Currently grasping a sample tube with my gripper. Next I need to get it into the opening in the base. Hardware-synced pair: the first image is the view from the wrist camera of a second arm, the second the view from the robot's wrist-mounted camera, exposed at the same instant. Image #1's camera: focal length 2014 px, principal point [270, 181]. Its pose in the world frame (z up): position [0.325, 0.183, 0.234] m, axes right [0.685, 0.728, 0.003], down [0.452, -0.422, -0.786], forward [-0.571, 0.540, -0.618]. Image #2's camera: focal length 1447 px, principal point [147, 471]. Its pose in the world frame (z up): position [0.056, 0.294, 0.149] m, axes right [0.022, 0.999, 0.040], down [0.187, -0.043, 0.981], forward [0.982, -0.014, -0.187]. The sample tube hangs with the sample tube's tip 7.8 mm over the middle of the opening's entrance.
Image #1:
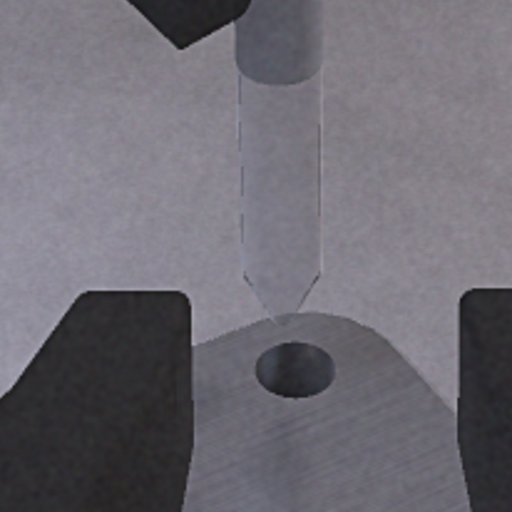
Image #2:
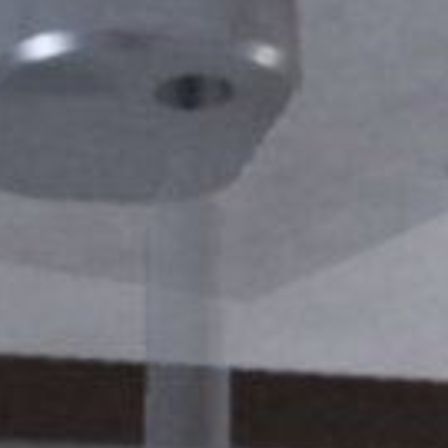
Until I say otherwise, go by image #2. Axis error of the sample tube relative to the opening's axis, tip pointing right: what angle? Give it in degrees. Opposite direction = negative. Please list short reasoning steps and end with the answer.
Tip at [186, 155]
20 mm back along its center line: [186, 332]
If it were straight, that would be at [195, 330]
The difference has a component of 8.4 px left
At about 9.3 px/mm, that's 8.4 / 9.3 = 0.9 mm
Its tail end leans asin(0.9 / 20) = 3° that way, so its tip points right
Final answer: 3

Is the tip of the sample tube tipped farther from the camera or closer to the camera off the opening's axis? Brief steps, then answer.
If it were straight, the sample tube would be seen about 67° from end-on
It's seen about 69° from end-on
Its tail end leans 69 - 67 = 2° farther from the camera, so its tip points closer to the camera
Final answer: Closer

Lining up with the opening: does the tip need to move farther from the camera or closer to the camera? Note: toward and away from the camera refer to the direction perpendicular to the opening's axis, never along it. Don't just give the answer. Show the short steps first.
Image #2: tip at [186, 155], opening at [194, 92]
Image #1: tip at [282, 318], opening at [295, 369]
Let g be the gap along the axis, d the offset away from image #2's camera, and s the offset to the right in image #2
s ≈ -1.2 mm
In image #2 it looks 6.6 mm out along the axis: 0.9 g + 0.43 d = 6.6
In image #1 it looks 5.6 mm out along the axis: 0.72 g - 0.48 d + 0.49 s = 5.6
Solving: g = 7.9 mm, d = -1.1 mm
Final answer: Farther

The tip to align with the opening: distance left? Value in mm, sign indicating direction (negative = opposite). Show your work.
Tip at [186, 155], opening at [194, 92]
Gap along the axis ≈ 7.8 mm
Pushed straight in, it lands at [183, 89]
Its miss has a component of 10.5 px left
Scale that way ≈ 8.99 px/mm
Offset = 10.5 / 8.99 = 1.2 mm
Final answer: -1.2

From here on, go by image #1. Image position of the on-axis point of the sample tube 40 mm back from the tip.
[279, 25]

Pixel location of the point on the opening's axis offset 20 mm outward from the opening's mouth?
[297, 232]

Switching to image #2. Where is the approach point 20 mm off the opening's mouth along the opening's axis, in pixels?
[202, 263]

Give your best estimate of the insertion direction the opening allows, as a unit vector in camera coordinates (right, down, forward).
[-0.04, -0.98, 0.19]

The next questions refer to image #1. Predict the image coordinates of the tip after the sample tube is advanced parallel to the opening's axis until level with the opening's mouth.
[281, 370]
